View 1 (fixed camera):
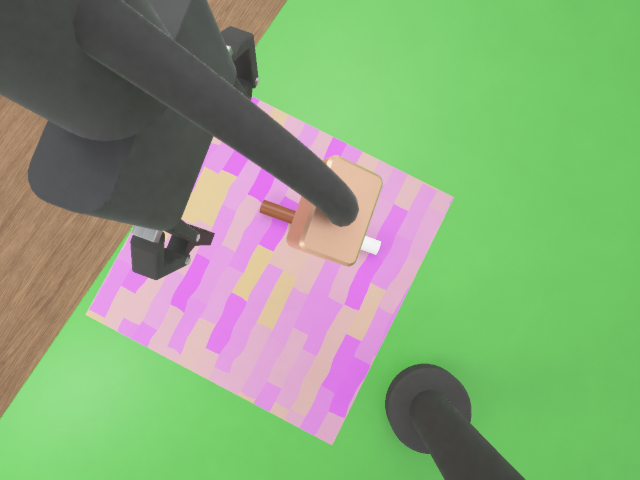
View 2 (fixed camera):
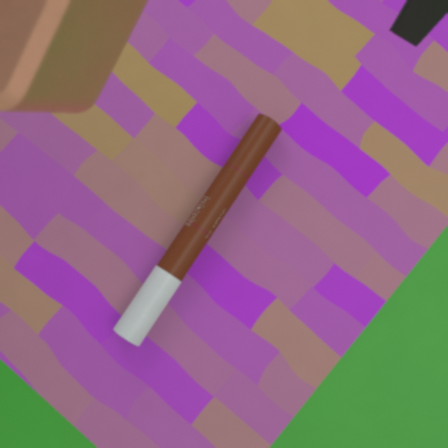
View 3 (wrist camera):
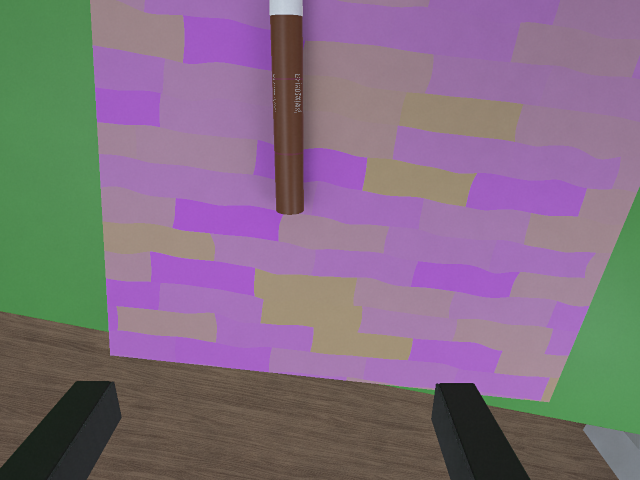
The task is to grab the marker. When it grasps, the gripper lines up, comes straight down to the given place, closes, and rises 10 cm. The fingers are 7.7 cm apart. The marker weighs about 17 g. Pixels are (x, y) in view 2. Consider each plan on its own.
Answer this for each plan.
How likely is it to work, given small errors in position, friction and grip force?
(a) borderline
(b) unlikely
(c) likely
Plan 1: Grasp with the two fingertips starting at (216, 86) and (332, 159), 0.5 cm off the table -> a
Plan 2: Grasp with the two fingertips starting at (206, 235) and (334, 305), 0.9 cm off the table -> b
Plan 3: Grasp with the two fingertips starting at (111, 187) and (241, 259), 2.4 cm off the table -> b
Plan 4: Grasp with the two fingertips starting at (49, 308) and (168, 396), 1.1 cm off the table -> b
